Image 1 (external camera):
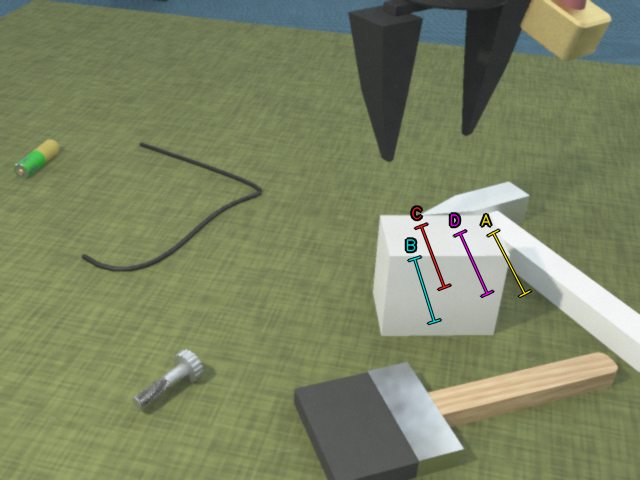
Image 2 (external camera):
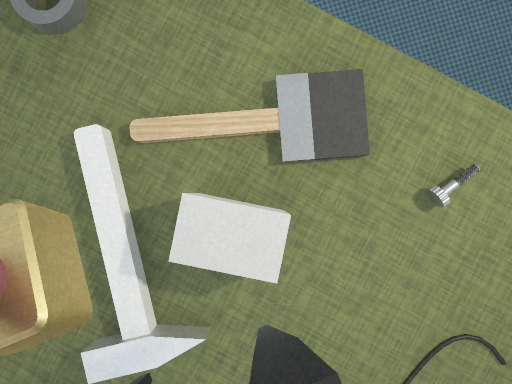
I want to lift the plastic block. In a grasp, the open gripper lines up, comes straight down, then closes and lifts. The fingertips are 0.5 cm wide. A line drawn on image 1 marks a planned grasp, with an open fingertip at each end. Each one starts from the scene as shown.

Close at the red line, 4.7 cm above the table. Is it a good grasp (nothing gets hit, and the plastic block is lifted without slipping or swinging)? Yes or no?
Yes

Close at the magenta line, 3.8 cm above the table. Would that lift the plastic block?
Yes.

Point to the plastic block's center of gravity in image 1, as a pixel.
[436, 275]

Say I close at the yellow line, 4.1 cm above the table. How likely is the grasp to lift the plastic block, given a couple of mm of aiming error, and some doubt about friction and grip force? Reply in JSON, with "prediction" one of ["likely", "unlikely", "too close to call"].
{"prediction": "unlikely"}
